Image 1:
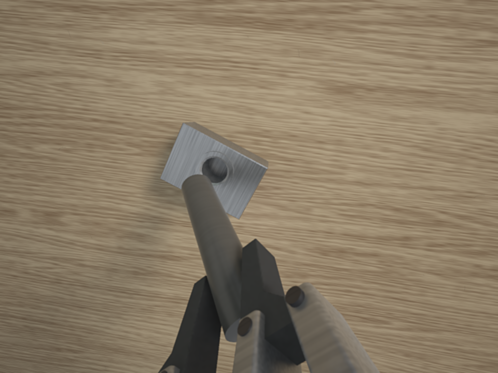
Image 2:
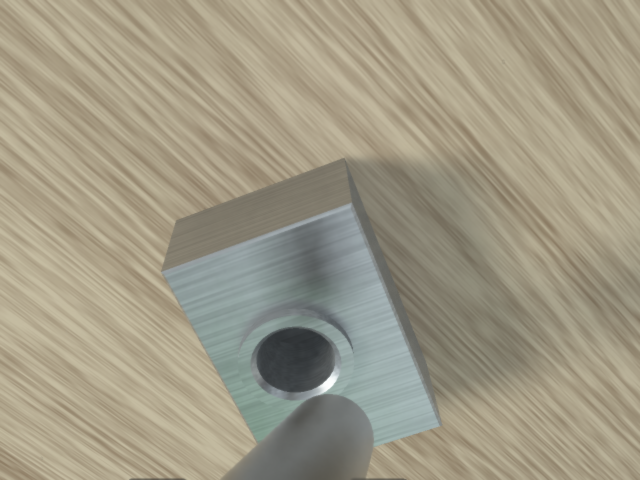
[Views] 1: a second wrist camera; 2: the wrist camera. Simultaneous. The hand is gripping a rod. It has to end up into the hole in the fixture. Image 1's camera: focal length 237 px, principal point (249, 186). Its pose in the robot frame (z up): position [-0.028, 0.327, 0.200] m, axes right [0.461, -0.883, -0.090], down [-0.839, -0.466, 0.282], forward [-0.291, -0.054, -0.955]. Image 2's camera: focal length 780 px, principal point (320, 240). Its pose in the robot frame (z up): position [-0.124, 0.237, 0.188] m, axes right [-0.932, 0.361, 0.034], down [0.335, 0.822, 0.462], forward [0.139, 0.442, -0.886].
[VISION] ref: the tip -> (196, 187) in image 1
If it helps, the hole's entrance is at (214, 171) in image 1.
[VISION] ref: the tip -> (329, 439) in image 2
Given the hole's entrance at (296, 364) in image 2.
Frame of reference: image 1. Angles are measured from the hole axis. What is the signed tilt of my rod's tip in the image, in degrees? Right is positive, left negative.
-27°
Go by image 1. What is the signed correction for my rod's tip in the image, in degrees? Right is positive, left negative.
27°
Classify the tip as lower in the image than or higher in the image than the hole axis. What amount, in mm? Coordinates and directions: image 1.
Lower, 5 mm
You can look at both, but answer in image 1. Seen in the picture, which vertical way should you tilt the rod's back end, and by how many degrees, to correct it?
Up, 18°
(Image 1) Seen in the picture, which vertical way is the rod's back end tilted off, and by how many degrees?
Down, 18°
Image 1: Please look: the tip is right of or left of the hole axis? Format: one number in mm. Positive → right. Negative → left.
-5
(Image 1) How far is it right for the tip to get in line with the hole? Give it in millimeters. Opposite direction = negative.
5
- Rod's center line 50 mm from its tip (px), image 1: (218, 243)
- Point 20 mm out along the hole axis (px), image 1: (207, 177)
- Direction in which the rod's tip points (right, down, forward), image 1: [-0.38, -0.54, 0.75]
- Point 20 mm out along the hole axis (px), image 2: (296, 418)
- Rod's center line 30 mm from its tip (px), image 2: (312, 468)
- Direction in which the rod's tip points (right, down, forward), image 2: [0.11, 0.08, 0.99]
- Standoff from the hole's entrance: 27 mm
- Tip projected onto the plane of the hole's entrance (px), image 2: (324, 363)
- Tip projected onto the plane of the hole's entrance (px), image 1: (207, 176)
